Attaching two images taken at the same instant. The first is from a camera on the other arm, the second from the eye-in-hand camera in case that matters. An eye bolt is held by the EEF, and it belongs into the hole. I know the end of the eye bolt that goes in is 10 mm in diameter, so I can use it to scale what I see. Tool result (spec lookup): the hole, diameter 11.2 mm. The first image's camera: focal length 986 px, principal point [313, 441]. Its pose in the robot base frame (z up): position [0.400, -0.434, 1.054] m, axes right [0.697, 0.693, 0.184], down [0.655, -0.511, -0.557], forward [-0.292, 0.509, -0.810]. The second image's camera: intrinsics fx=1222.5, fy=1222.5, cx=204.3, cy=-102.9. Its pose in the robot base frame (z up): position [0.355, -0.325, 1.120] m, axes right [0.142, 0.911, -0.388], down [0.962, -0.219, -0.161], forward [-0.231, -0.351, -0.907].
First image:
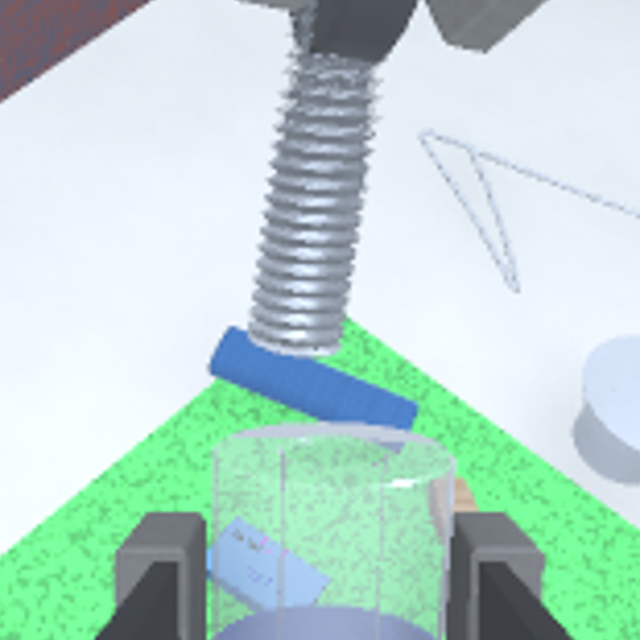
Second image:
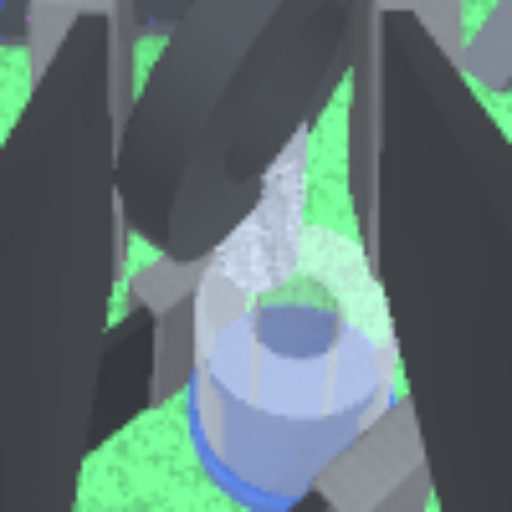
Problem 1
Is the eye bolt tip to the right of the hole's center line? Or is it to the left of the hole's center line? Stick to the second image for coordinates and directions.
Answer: left

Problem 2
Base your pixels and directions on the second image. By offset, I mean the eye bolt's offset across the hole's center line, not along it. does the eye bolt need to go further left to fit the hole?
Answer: no

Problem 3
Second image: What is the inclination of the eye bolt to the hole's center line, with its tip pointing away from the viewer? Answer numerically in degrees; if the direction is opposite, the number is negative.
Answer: +10

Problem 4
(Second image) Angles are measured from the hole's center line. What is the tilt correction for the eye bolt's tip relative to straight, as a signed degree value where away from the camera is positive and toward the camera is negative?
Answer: -10°
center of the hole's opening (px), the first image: [333, 449]
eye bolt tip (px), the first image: [293, 343]
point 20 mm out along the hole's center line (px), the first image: [339, 260]
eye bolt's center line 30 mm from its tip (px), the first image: [341, 24]
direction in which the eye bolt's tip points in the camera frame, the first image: [-0.15, 0.92, 0.37]
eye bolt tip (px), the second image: [256, 252]
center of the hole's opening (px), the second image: [297, 312]
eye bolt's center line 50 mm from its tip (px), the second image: [260, 43]
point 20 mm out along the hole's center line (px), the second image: [303, 226]
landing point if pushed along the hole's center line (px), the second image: [255, 302]
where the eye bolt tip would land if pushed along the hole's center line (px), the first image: [291, 455]
